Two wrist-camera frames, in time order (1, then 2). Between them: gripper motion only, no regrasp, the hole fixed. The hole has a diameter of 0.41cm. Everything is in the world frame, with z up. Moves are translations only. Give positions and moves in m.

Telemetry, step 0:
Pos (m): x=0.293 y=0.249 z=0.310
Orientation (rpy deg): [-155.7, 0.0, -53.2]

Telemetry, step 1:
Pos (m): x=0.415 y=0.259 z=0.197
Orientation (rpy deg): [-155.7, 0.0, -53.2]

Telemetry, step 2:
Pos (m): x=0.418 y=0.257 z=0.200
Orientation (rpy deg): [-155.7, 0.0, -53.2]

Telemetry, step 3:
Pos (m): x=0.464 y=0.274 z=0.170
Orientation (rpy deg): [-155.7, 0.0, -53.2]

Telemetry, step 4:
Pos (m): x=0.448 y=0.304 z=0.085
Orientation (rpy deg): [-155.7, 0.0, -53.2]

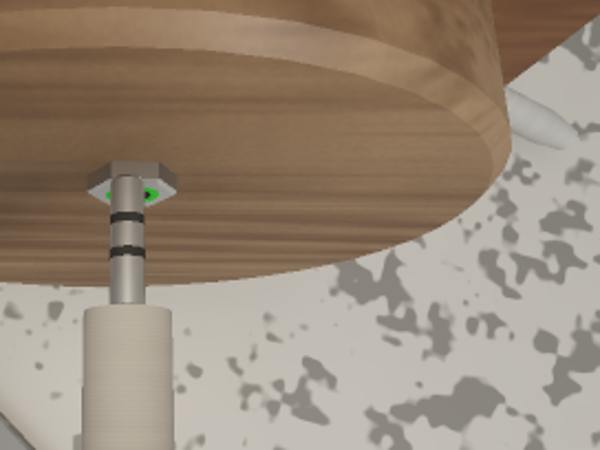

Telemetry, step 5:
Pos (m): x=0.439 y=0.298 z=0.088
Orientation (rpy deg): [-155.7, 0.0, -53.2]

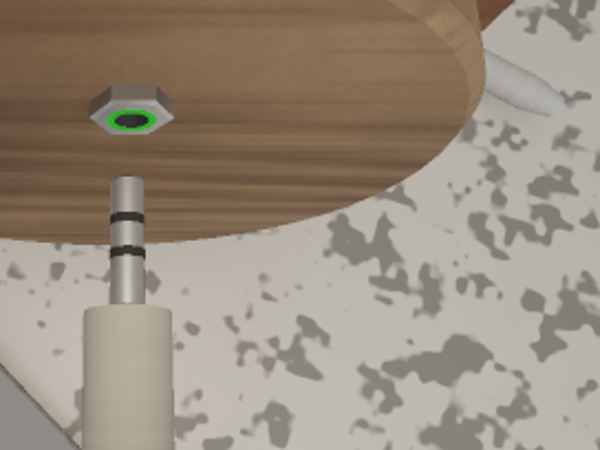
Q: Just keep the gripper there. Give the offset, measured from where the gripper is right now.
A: x=0.000 y=0.000 z=0.000
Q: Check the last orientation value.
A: [-155.7, 0.0, -53.2]
